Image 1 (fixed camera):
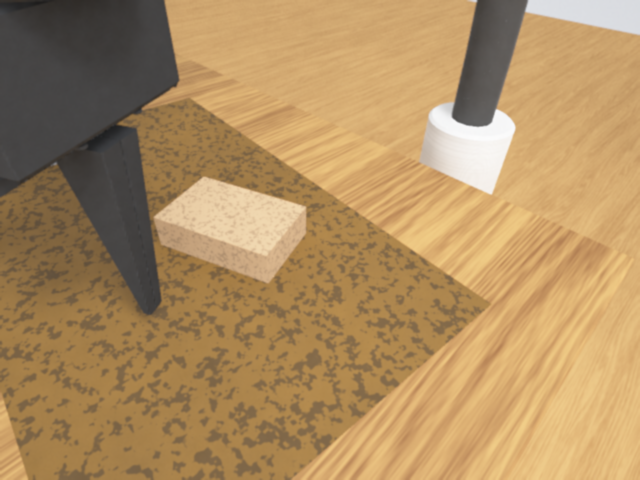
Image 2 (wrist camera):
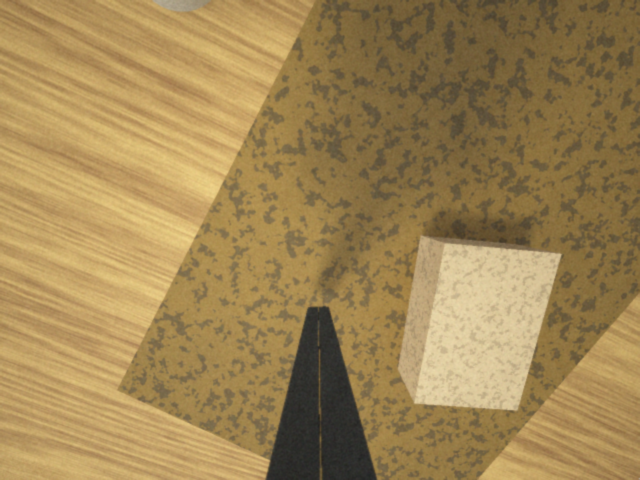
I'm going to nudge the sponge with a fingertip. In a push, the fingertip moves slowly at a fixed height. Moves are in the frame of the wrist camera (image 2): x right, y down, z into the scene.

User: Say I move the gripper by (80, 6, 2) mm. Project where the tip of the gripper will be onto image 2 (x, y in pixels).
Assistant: (454, 318)

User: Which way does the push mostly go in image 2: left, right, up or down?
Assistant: right

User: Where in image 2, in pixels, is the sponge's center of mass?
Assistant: (467, 320)

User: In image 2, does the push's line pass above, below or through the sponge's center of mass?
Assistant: Through it

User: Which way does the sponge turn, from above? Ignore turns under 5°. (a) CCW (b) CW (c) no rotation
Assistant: c
